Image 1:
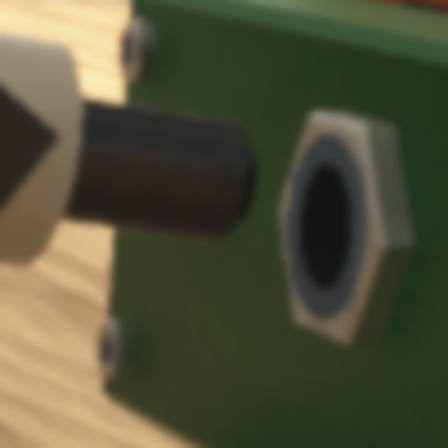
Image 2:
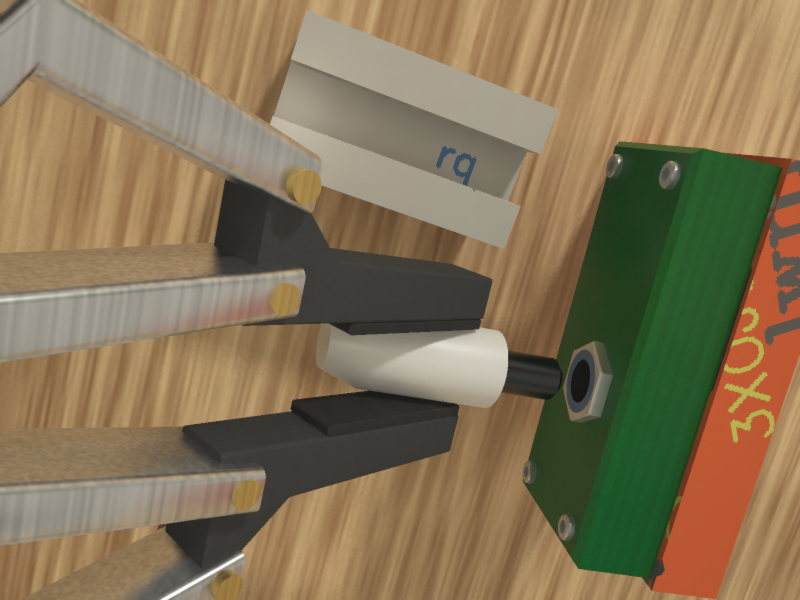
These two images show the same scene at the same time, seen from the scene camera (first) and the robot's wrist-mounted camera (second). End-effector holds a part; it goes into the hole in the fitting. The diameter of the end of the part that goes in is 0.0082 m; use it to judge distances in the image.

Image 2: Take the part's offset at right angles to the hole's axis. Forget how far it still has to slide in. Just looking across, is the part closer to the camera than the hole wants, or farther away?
closer

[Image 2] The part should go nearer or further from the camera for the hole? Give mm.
Further, 3 mm.

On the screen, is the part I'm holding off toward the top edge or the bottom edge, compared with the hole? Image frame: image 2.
bottom

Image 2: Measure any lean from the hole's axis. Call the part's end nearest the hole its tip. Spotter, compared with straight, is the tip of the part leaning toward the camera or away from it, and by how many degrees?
Away from the camera, 7.4°

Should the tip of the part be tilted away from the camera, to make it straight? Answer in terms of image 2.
No
